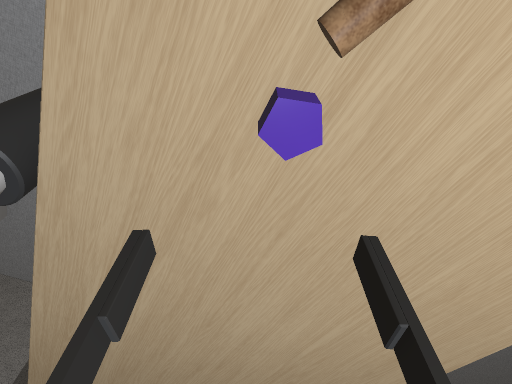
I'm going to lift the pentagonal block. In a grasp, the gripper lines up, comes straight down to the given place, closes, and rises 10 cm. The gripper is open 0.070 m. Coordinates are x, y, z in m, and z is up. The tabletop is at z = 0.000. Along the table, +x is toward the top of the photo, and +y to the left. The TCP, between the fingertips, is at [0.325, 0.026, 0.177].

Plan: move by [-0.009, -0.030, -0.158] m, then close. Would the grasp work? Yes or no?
Yes

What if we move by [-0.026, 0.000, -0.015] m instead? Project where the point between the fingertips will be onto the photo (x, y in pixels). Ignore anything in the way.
[255, 260]

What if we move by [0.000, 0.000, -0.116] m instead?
[257, 122]
